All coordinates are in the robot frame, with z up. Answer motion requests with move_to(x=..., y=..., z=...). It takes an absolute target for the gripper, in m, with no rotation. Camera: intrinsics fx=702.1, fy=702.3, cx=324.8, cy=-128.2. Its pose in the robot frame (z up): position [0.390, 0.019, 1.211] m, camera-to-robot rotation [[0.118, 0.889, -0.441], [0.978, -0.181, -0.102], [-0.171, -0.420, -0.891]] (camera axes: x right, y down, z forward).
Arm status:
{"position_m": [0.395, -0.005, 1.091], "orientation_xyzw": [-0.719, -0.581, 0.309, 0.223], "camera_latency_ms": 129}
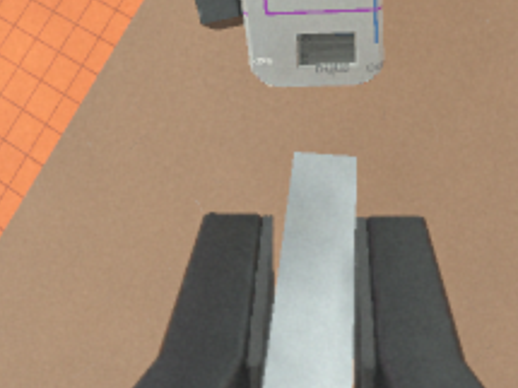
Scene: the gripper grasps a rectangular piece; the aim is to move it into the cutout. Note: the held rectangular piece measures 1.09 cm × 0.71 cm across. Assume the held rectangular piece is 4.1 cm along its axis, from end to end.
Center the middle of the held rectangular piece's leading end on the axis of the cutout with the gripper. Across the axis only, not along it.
move_to(x=0.389, y=-0.003, z=1.098)
